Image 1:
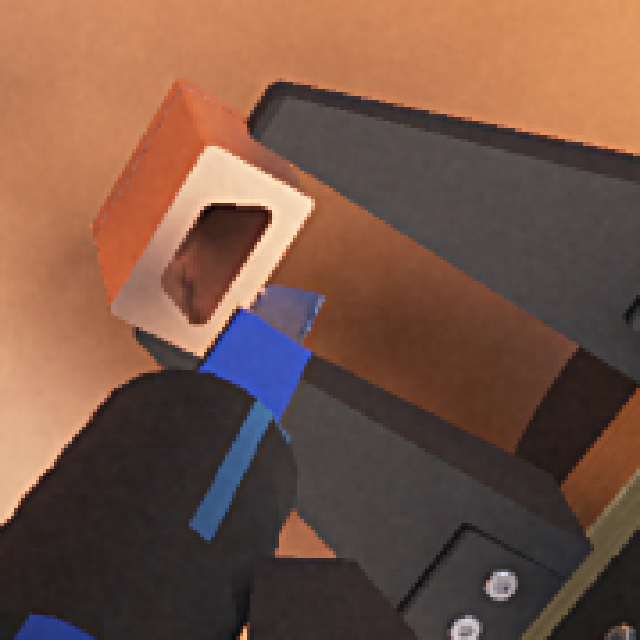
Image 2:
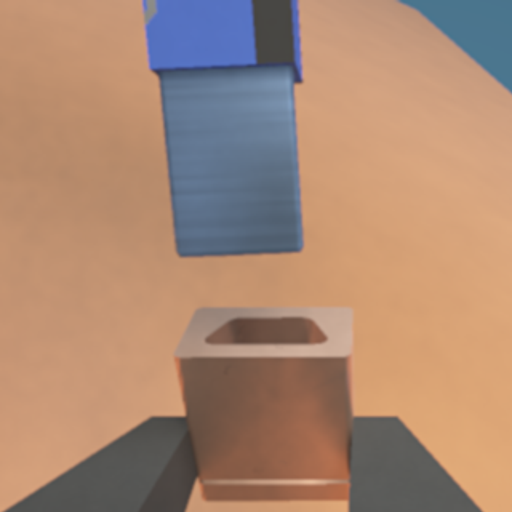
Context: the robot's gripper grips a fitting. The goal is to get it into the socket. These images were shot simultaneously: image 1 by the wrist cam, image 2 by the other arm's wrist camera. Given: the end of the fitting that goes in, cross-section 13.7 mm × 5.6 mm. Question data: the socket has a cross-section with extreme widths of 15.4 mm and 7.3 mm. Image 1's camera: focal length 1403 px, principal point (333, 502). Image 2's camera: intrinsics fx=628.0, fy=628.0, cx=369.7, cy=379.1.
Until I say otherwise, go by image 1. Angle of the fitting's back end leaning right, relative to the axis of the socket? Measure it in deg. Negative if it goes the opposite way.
-16

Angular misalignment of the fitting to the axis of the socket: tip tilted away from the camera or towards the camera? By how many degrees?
16° away

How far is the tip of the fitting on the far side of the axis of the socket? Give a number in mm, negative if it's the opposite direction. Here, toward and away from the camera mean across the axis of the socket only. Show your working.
Image 1: tip at (266, 334), socket at (211, 257)
Image 2: tip at (244, 255), socket at (268, 330)
Let g be the gap along the axis, d the offset away from image 1's camera, and s the offset to the right in image 1
s ≈ 2.3 mm
In image 1 it looks 9.1 mm out along the axis: 0.42 g + 0.91 d - 0.02 s = 9.1
In image 2 it looks 8.5 mm out along the axis: 0.88 g - 0.31 d - 0.35 s = 8.5
Solving: g = 12.1 mm, d = 4.4 mm
=> 4.4

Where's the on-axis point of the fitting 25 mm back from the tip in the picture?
(217, 418)

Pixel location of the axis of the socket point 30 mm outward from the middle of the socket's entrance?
(263, 391)

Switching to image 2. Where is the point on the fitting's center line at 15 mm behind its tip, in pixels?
(233, 111)

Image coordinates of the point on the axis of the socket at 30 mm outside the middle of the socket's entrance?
(242, 70)

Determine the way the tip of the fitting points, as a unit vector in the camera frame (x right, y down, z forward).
[0.04, 0.98, 0.18]

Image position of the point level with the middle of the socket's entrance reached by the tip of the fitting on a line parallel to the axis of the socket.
(255, 350)

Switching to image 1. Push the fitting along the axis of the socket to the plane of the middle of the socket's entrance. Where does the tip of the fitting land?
(245, 285)

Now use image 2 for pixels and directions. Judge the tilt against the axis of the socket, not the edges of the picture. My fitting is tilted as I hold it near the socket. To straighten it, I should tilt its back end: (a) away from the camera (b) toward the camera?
b

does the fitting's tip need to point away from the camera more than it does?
yes
